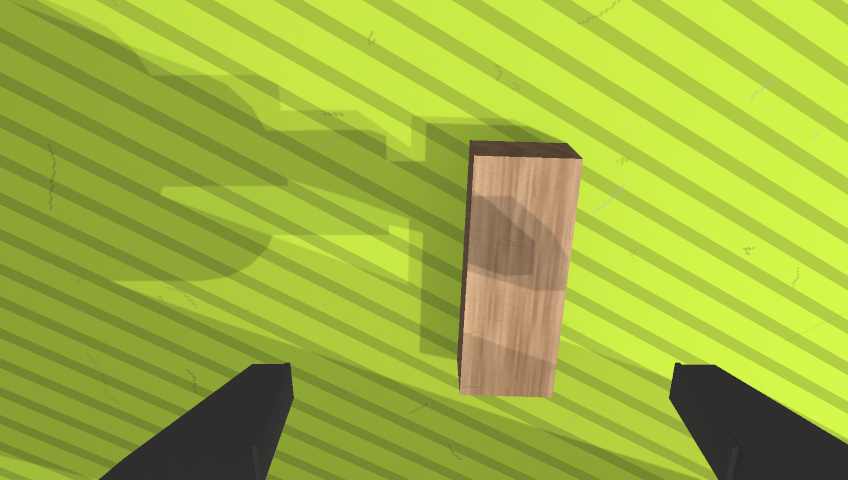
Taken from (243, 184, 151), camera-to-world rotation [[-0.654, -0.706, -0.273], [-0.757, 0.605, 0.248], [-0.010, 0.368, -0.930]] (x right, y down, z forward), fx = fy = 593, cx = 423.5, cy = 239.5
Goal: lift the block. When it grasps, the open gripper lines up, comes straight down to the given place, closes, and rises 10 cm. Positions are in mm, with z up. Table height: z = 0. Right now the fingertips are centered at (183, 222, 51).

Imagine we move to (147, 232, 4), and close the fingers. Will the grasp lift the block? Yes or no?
No
